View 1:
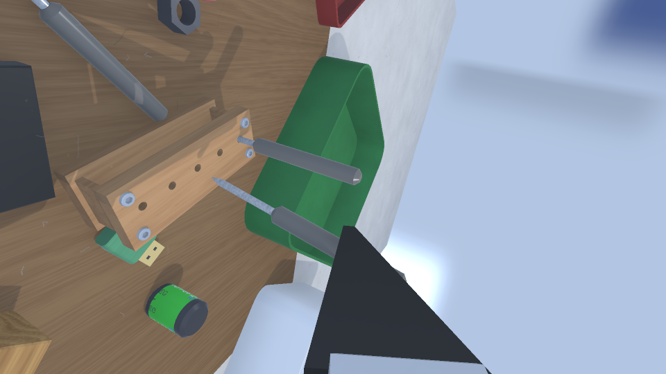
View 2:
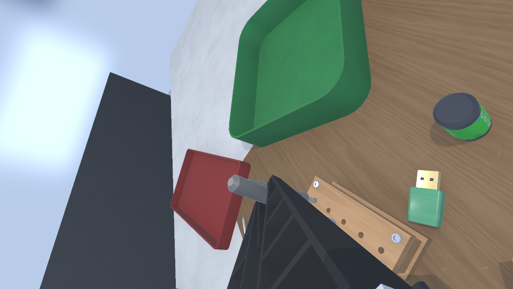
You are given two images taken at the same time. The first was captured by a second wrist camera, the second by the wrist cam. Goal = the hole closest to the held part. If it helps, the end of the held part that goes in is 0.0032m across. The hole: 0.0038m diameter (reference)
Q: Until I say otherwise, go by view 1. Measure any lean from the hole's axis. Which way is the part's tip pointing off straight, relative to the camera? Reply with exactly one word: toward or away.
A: toward
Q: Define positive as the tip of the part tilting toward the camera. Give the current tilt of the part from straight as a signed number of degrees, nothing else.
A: 4.4
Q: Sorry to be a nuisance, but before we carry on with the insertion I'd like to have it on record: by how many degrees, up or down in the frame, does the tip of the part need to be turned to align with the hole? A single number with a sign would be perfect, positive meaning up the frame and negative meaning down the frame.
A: -7.2°
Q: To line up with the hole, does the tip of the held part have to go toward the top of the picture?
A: yes
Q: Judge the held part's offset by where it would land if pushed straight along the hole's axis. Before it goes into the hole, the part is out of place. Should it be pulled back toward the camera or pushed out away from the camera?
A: Pushed out
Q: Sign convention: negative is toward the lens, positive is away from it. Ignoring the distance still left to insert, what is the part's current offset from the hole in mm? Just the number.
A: -2.3
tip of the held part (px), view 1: (212, 177)
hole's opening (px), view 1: (197, 168)
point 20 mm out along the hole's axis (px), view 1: (232, 181)
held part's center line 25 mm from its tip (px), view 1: (257, 203)
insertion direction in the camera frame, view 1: [-0.89, -0.30, 0.33]
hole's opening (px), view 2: (343, 221)
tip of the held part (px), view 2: (336, 223)
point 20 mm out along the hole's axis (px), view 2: (325, 218)
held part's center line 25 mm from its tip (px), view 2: (315, 214)
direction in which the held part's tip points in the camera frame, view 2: [0.70, 0.39, 0.60]
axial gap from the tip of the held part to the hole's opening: 11.2 mm
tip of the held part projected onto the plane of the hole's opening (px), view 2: (346, 224)
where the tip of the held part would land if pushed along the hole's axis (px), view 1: (192, 170)
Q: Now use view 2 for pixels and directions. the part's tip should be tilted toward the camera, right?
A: yes
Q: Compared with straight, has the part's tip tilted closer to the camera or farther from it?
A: Farther from the camera.
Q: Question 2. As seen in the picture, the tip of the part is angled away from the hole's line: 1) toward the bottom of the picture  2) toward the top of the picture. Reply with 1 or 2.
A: 1
